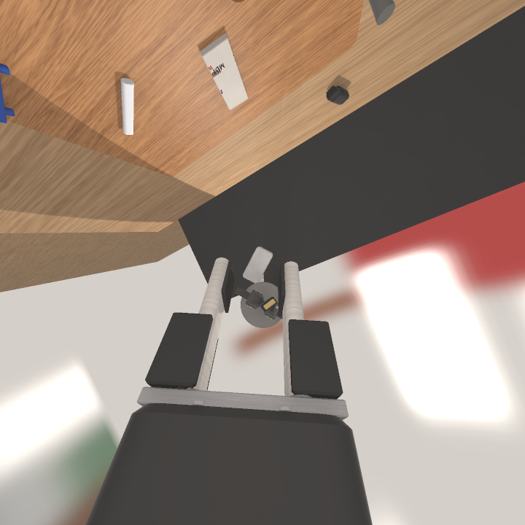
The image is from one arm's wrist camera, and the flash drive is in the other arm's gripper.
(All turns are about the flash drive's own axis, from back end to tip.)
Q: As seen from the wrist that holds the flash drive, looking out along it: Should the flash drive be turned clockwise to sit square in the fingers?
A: yes
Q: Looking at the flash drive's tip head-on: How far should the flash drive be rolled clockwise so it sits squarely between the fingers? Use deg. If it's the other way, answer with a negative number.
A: -25
